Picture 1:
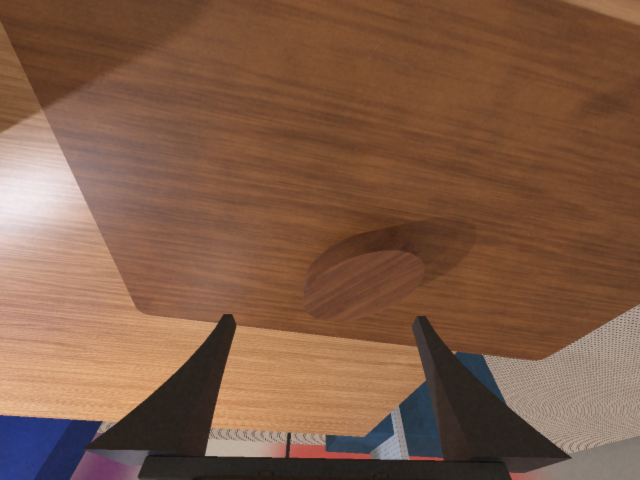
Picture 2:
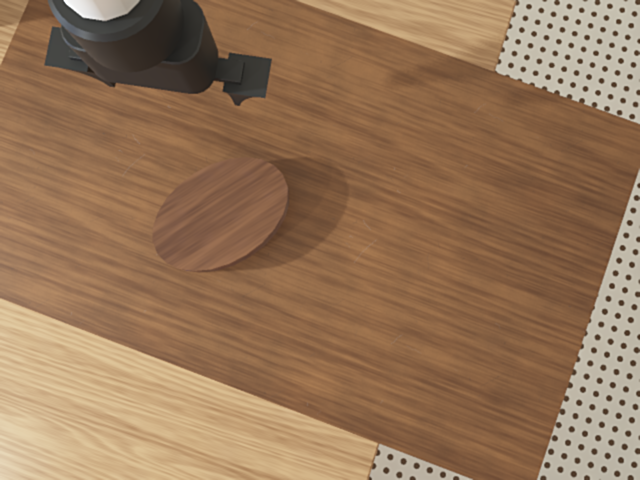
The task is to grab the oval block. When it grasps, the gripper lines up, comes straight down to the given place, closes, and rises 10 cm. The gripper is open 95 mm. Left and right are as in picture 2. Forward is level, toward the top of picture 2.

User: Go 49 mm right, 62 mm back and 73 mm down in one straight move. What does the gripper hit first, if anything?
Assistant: Nothing
